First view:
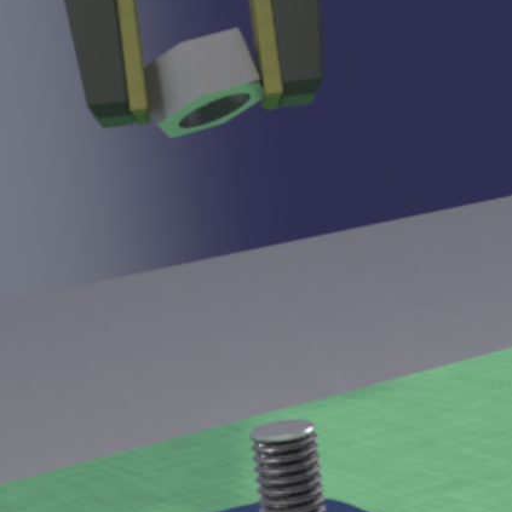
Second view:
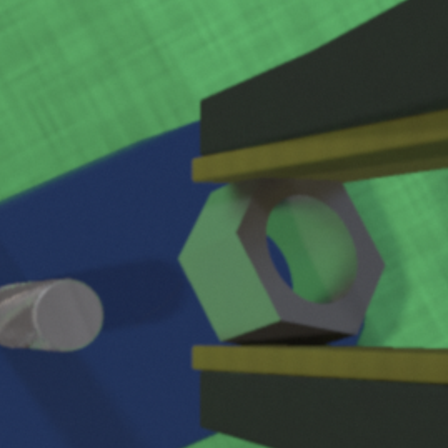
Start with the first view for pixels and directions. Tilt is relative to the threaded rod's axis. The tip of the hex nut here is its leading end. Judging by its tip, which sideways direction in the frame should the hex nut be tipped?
Left
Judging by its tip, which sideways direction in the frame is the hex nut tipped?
Right
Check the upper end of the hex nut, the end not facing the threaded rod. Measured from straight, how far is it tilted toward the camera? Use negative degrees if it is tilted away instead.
-18°
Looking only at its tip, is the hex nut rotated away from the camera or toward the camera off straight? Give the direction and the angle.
Toward the camera, 18°
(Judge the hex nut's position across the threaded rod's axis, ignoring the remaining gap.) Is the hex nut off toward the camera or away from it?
away
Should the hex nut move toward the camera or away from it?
toward
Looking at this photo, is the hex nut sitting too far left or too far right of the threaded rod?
It's sitting too far left.
